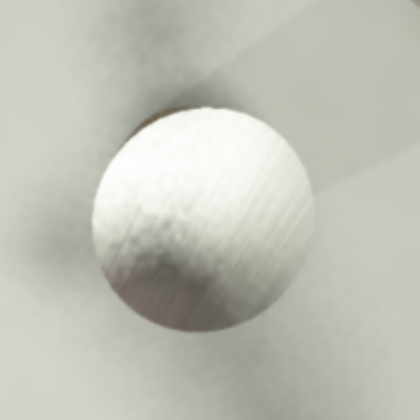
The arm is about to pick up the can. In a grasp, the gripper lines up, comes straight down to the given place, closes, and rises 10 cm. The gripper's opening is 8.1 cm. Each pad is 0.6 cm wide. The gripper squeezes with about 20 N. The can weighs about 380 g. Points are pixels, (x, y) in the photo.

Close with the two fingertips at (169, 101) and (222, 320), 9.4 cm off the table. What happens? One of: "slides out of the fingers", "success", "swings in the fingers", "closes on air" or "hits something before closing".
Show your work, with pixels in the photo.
Way in: clear.
The fingers overlap it by 1.6 cm from their tips.
Width at the pads: 7.3 cm
Once gripped, the pads press on it head-on.
Weight: about 380 g
Center of mass: (190, 202), 0.1 cm horizontally from the middle of where it's gripped
The pads can hold that.
Answer: success
